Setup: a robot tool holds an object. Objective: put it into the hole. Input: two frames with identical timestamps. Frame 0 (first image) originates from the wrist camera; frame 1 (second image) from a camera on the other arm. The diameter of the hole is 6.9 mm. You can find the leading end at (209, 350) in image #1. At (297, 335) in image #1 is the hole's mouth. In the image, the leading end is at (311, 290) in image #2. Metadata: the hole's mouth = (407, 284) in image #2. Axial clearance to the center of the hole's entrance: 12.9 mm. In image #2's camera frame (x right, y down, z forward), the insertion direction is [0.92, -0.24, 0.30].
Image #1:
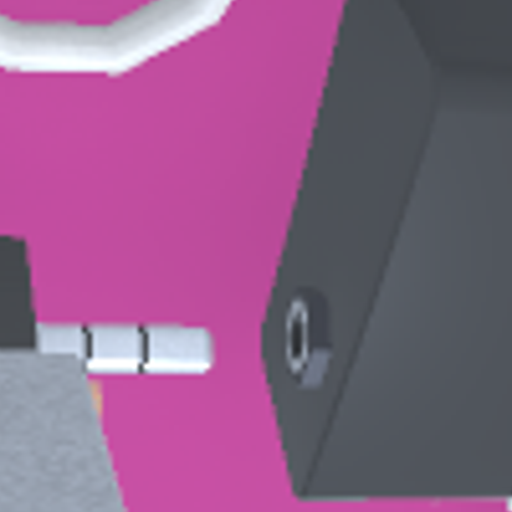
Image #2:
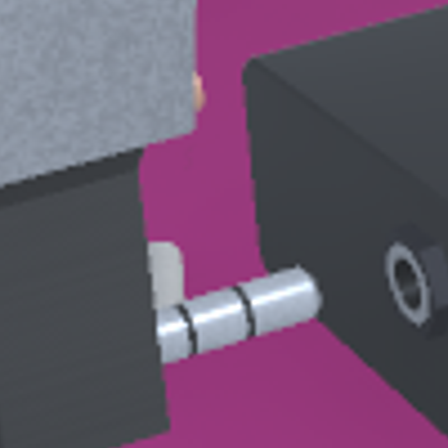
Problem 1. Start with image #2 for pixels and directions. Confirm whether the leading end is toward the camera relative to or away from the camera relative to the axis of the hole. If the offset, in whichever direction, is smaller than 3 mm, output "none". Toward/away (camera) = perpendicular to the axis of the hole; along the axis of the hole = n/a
none

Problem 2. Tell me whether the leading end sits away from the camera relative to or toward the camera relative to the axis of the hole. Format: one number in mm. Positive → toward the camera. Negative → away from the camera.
+2
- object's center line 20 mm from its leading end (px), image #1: (61, 348)
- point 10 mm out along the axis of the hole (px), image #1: (227, 334)
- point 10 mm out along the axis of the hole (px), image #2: (335, 306)
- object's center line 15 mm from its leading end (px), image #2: (197, 325)
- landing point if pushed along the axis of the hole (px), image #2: (406, 261)
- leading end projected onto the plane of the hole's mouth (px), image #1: (301, 352)

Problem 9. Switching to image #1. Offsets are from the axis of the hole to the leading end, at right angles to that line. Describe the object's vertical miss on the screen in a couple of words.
Too far down
